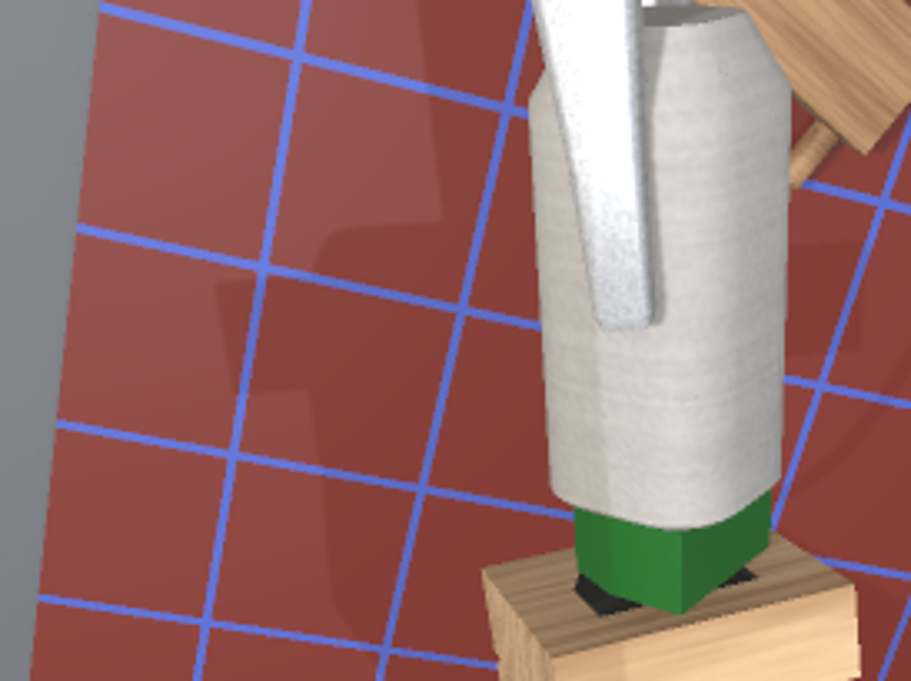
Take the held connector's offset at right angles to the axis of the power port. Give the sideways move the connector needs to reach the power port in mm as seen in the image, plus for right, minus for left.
-1.2 mm
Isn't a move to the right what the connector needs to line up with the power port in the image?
No
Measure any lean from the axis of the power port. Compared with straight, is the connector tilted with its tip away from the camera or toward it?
It's tilted with its tip away from the camera.
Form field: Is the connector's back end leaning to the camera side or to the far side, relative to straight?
The back end leans 7° to the camera side.
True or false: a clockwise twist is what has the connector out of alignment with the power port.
False
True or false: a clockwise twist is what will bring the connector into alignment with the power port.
True
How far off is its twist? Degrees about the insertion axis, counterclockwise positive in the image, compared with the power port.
+36
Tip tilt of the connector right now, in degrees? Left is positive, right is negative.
+5°
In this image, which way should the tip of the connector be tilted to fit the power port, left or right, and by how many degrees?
Right, 5 degrees
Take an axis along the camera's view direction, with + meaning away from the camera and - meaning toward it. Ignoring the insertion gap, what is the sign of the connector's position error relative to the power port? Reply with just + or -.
-
